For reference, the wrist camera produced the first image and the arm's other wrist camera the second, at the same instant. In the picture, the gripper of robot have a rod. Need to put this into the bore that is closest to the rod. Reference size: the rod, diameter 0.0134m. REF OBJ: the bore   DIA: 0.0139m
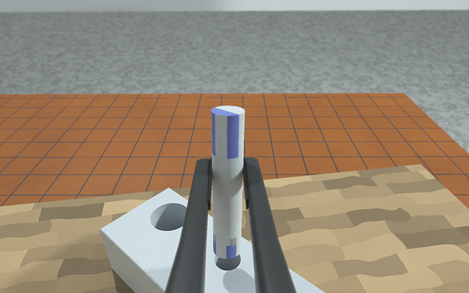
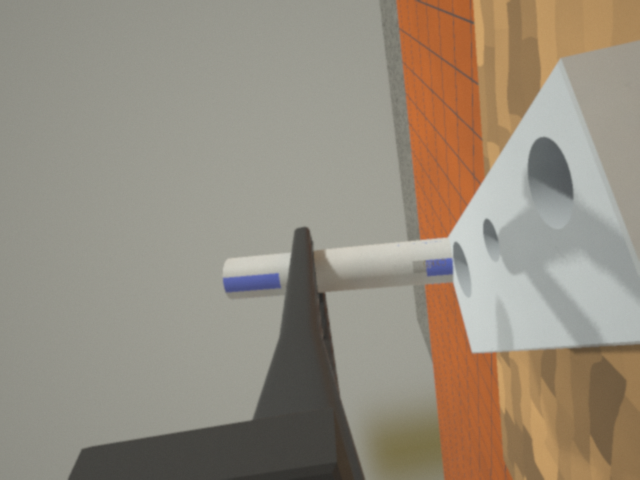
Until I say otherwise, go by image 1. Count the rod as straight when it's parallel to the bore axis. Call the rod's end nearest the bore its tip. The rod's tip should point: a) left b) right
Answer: b

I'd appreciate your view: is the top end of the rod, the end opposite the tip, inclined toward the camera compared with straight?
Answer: No

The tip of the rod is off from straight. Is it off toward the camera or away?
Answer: toward

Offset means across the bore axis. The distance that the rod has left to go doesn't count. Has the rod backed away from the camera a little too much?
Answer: No

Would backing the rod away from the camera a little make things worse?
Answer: No
